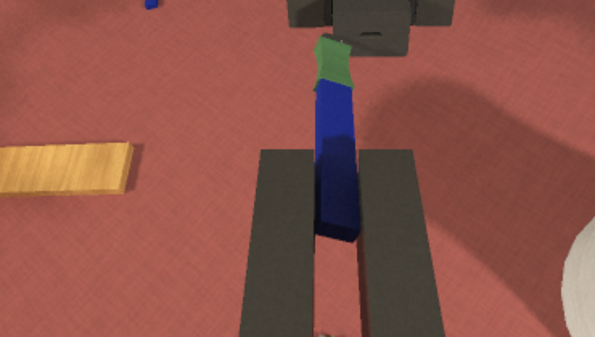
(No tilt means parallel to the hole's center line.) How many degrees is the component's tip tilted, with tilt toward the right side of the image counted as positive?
-2.1°
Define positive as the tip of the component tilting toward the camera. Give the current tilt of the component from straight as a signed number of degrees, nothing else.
-3.6
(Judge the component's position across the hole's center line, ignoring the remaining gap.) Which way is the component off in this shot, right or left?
It's off to the left.
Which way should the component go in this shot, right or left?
It should go right.
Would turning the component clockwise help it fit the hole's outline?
No.
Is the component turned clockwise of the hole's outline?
Yes.
